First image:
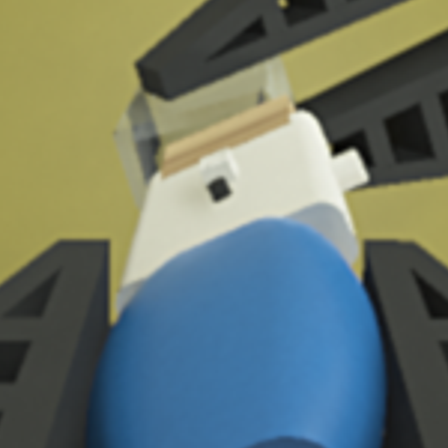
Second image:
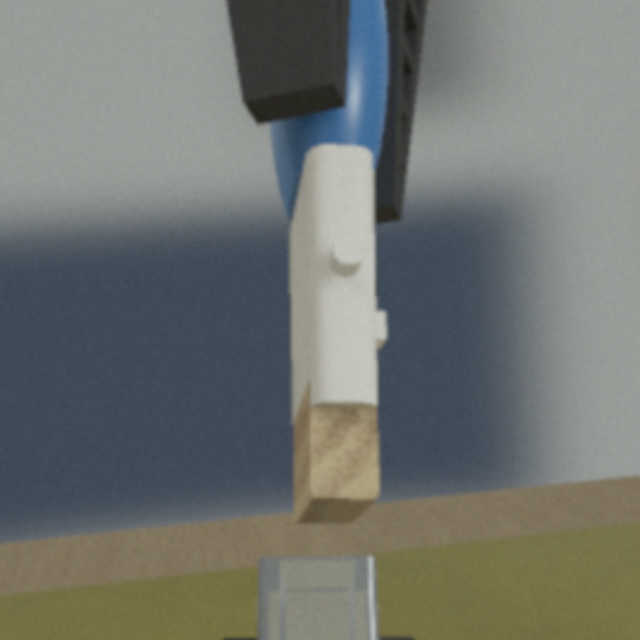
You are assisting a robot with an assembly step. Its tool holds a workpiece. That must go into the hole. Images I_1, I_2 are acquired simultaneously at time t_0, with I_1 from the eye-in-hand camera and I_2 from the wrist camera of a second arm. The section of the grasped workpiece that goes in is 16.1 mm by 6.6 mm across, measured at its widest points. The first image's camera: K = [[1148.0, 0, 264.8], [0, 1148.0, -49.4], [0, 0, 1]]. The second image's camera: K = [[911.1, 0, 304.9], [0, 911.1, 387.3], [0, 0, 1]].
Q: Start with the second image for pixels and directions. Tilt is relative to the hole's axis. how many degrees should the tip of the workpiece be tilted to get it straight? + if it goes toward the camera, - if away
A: +4°
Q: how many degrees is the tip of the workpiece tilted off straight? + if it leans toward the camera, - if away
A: -4°
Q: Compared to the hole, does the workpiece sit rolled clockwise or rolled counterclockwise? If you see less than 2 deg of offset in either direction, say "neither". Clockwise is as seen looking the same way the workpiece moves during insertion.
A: Counterclockwise
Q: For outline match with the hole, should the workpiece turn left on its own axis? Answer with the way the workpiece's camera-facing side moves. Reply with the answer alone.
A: Yes
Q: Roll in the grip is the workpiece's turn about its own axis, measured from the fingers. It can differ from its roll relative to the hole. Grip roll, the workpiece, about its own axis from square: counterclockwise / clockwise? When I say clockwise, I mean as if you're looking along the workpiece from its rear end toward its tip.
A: Counterclockwise
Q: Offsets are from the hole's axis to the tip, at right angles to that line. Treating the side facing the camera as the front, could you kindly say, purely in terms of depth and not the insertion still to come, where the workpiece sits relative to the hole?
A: In front of it
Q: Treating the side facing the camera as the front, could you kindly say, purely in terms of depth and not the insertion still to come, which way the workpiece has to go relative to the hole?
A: Toward the back
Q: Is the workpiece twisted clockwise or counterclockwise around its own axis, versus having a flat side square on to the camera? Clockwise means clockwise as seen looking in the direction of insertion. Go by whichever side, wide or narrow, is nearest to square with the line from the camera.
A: Counterclockwise
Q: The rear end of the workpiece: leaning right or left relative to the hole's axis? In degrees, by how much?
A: 0 deg
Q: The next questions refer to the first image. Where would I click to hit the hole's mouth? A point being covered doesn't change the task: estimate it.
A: (202, 151)
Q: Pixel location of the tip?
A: (237, 142)
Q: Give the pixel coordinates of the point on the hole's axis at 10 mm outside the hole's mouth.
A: (194, 181)
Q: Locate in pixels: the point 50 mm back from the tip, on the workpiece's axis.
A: (236, 354)
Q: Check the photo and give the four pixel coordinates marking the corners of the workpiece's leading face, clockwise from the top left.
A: (170, 144), (284, 94), (305, 139), (192, 189)
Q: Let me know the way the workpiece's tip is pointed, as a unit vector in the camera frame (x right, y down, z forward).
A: [-0.02, -0.17, 0.98]
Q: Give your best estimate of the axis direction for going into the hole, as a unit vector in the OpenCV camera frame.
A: [0.05, -0.19, 0.98]
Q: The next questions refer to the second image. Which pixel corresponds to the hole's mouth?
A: (317, 575)
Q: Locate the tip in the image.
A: (333, 511)
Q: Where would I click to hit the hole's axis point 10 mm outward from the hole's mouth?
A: (316, 485)
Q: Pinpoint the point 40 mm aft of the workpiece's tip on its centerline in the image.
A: (327, 172)
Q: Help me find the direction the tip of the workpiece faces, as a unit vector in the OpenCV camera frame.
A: [0.01, 0.95, -0.30]
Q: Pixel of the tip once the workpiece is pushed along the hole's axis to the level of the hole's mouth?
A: (334, 565)
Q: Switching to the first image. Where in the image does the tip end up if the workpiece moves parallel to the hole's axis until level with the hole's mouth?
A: (240, 126)
